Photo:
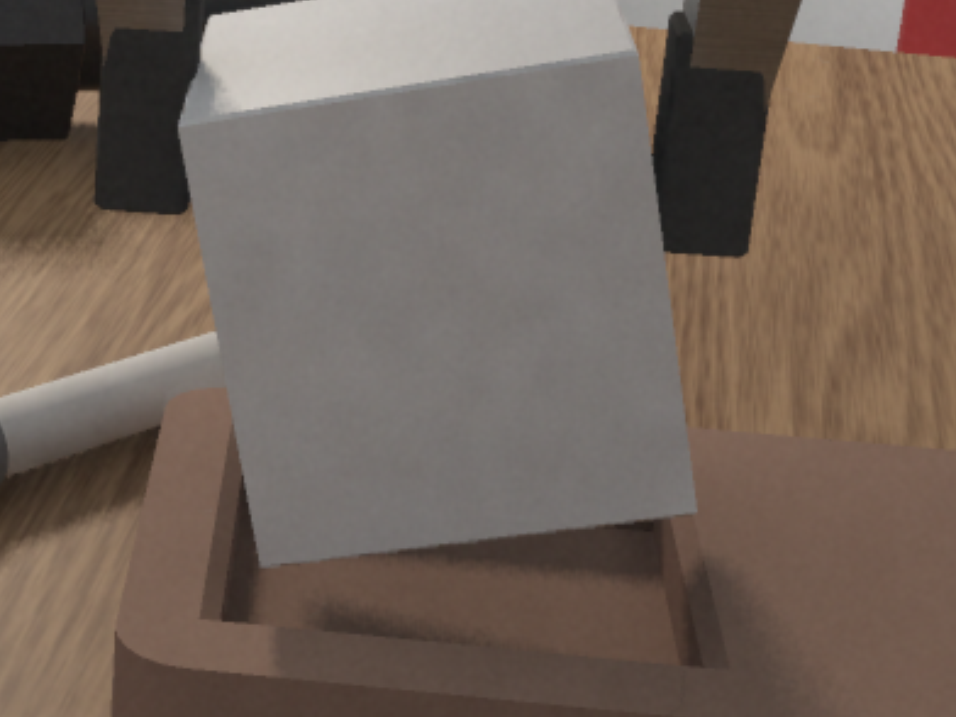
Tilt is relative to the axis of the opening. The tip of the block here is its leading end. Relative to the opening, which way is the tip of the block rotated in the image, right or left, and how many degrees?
Right, 14 degrees
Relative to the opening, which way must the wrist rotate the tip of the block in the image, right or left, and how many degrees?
Left, 14 degrees
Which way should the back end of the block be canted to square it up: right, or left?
It should be canted right.
